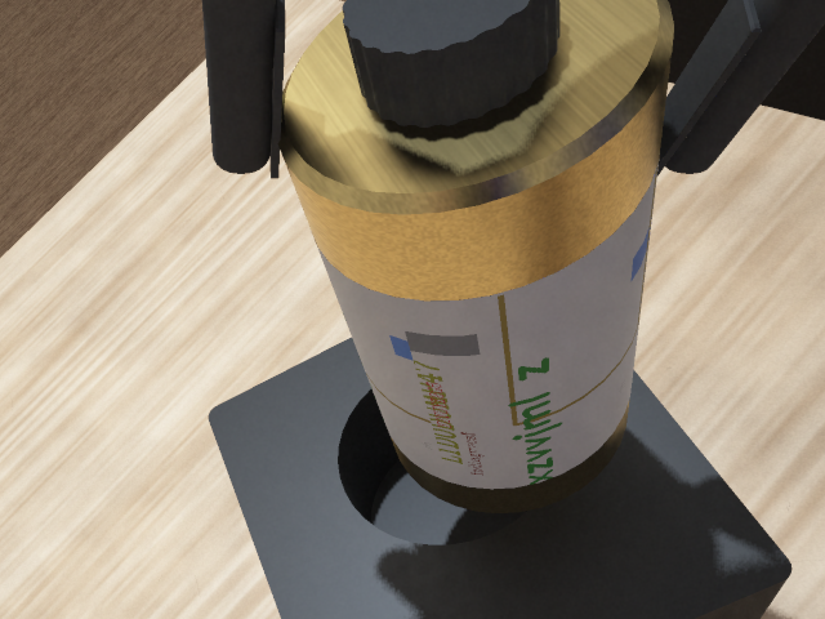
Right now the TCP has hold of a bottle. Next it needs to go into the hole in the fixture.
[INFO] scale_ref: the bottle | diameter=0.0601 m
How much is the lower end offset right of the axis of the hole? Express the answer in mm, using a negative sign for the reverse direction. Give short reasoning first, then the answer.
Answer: Lower end at [503, 415], hole at [443, 445]
Gap along the axis ≈ 23.1 mm
Pushed straight in, it lands at [509, 456]
Its miss has a component of 62.4 px right
Scale that way ≈ 3.47 px/mm
Offset = 62.4 / 3.47 = 18.0 mm
Answer: 18.0
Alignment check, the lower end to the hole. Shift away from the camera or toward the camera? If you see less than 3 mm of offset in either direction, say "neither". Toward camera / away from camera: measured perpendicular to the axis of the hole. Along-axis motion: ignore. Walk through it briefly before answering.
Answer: Lower end at [503, 415], hole at [443, 445]
Gap along the axis ≈ 23.1 mm
Pushed straight in, it lands at [509, 456]
Its miss has a component of 24.8 px toward the camera
Scale that way ≈ 2.89 px/mm
Offset = 24.8 / 2.89 = 8.6 mm
Answer: Away
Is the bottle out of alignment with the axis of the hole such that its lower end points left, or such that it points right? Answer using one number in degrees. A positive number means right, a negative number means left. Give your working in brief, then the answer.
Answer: Lower end at [503, 415]
50 mm back along its center line: [487, 292]
If it were straight, that would be at [487, 292]
The difference has a component of 0.0 px left
At about 4.93 px/mm, that's 0.0 / 4.93 = 0.0 mm
Its upper end leans asin(0.0 / 50) = 0° that way
Answer: 0
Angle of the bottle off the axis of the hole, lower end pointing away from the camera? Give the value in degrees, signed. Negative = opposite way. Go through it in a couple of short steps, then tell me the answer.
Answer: Lower end at [503, 415]
50 mm back along its center line: [487, 292]
If it were straight, that would be at [487, 292]
The difference has a component of 0.0 px away from the camera
At about 3.59 px/mm, that's 0.0 / 3.59 = 0.0 mm
Its upper end leans asin(0.0 / 50) = 0° that way
Answer: 0
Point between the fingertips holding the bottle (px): [460, 158]
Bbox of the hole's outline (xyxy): [337, 355, 558, 544]
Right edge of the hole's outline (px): [556, 421]
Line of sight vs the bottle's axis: 32°
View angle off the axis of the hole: 31°
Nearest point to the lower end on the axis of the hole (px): [431, 404]
